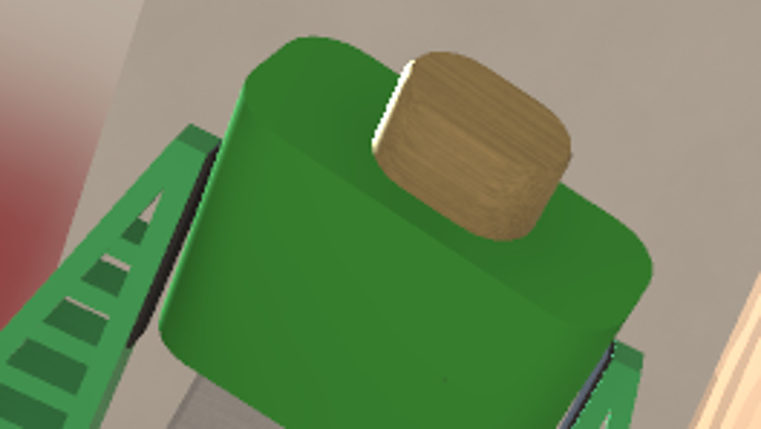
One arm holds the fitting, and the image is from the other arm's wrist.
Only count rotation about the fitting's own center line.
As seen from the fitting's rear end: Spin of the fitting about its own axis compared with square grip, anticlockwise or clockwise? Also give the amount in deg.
anticlockwise, 10°

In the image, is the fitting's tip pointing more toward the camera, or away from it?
toward
